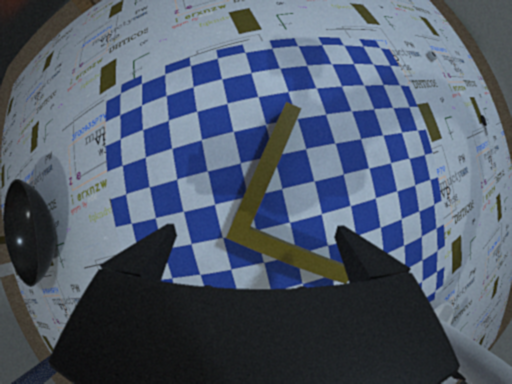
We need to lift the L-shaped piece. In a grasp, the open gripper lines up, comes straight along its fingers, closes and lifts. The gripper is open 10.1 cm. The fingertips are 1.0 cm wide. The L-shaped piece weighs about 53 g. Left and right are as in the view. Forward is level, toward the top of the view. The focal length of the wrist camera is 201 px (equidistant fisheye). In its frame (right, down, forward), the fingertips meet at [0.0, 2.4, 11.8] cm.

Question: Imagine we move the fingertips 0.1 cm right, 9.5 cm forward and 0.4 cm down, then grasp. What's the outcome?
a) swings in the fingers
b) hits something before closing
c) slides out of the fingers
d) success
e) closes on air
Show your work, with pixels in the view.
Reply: Open fingertips: [186, 93] and [327, 94]
Their height above the table: 5.2 cm
Way in: clear.
Between the pads: nothing. They close 6.3 cm to the side of it.
Answer: e

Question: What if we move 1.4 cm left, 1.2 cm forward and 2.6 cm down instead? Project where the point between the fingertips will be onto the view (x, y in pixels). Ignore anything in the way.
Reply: [236, 211]

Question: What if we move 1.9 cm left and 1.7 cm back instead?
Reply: [225, 259]
